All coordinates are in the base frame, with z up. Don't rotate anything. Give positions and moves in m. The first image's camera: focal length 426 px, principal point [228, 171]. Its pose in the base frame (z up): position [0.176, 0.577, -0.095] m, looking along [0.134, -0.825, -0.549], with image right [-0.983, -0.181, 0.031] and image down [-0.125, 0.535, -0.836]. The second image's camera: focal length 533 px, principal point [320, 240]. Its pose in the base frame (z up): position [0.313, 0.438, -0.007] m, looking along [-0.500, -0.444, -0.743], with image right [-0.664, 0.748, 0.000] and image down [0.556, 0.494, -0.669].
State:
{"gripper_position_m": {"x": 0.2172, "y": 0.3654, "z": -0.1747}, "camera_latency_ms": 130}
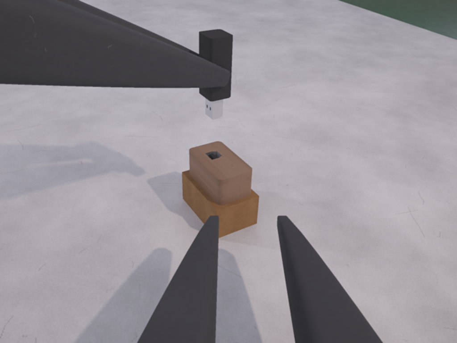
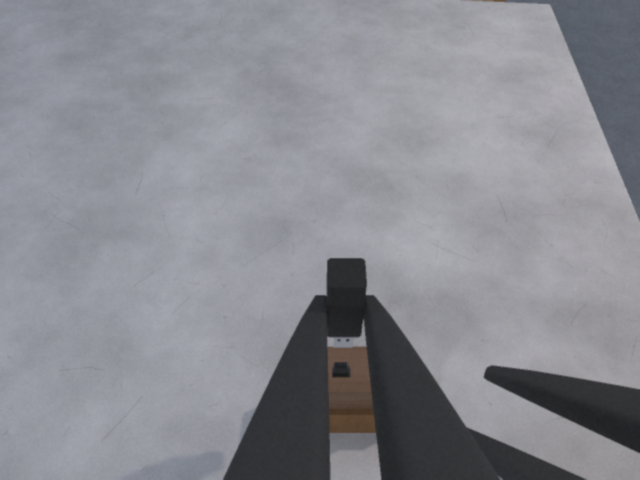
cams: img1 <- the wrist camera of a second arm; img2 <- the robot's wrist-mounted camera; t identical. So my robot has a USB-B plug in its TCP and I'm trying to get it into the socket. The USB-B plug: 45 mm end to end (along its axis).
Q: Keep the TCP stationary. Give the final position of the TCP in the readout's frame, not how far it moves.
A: {"x": 0.2172, "y": 0.3654, "z": -0.1747}
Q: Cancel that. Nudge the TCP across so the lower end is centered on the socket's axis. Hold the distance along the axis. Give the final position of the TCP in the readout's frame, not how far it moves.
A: {"x": 0.2171, "y": 0.3655, "z": -0.1747}
